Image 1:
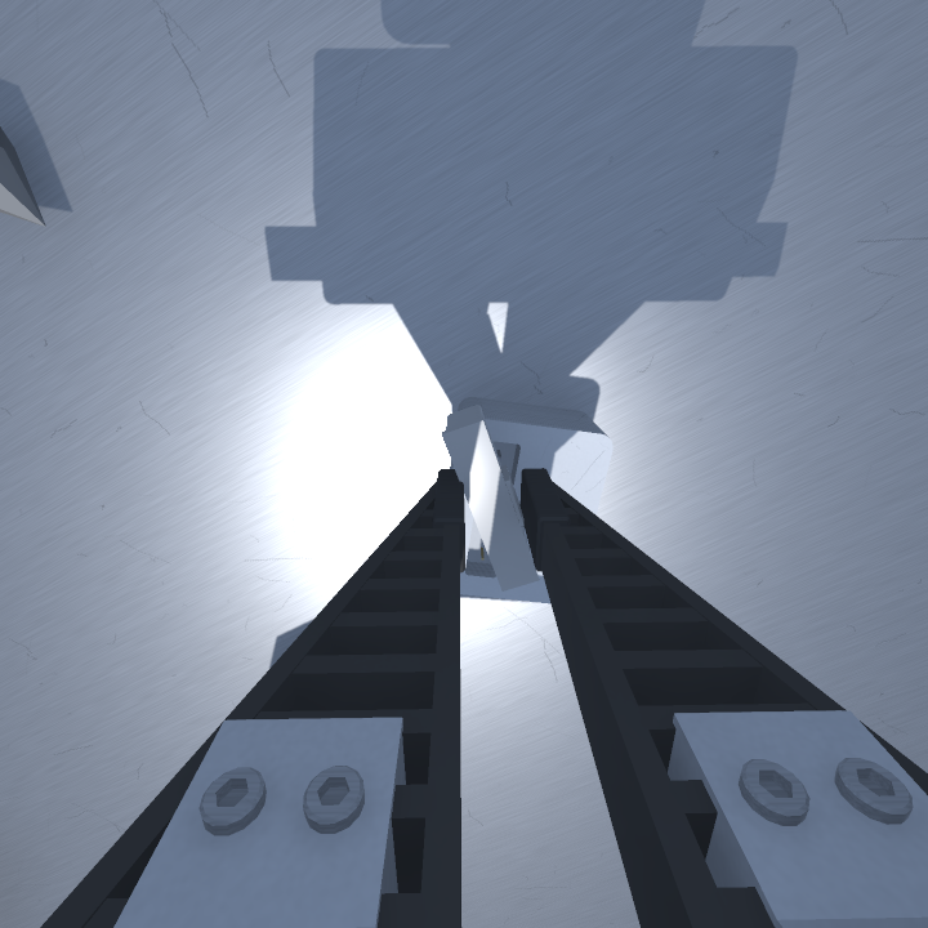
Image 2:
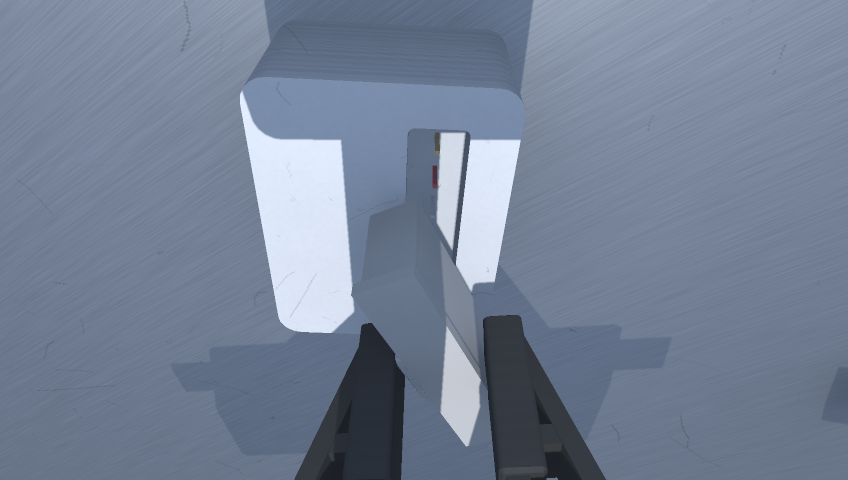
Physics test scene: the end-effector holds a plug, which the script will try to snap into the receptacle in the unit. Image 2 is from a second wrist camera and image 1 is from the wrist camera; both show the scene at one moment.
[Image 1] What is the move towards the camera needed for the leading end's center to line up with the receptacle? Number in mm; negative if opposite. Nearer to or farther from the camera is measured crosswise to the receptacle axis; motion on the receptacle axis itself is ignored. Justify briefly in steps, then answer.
Image 1: leading end at [488, 480], receptacle at [491, 513]
Image 2: leading end at [442, 289], receptacle at [431, 237]
Let g be the gap along the axis, d the offset away from image 1's camera, and s the offset to the right in image 1
s ≈ 0.5 mm
In image 1 it looks -8.2 mm out along the axis: 0.45 g + 0.89 d = -8.2
In image 2 it looks 9.1 mm out along the axis: 0.64 g - 0.75 d + 0.17 s = 9.1
Solving: g = 2.1 mm, d = -10.3 mm
Final answer: -10.3
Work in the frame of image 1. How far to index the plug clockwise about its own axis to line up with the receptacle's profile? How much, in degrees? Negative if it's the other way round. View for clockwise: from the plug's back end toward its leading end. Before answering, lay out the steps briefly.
Across its leading end, its midline runs from [472, 485] to [504, 475]
Matched to the receptacle, that would run from [471, 478] to [505, 482]
So it's rolled about 27° anticlockwise
Final answer: 27
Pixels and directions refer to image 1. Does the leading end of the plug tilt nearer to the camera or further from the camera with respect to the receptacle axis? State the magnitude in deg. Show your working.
Leading end at [488, 480]
10 mm back along its center line: [491, 497]
If it were straight, that would be at [491, 497]
The difference has a component of 0.0 px nearer to the camera
At about 3.91 px/mm, that's 0.0 / 3.91 = 0.0 mm
Its back end leans asin(0.0 / 10) = 0° that way
Final answer: 0°
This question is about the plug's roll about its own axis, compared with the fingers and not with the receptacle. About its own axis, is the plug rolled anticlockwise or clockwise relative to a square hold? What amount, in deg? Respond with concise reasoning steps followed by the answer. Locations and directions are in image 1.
Across its leading end, its midline runs from [472, 485] to [504, 475]
Square in the fingers, that would run from [471, 480] to [505, 480]
So it's rolled about 19° anticlockwise
Final answer: anticlockwise, 19°
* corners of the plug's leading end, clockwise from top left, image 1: [446, 415], [479, 403], [527, 539], [496, 549]
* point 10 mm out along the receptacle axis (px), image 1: [494, 531]
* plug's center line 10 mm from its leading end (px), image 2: [443, 334]
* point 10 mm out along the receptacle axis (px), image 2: [431, 279]
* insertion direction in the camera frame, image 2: [0.01, -0.64, 0.77]
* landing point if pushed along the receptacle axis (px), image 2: [441, 281]
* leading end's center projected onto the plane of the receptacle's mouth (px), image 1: [488, 477]
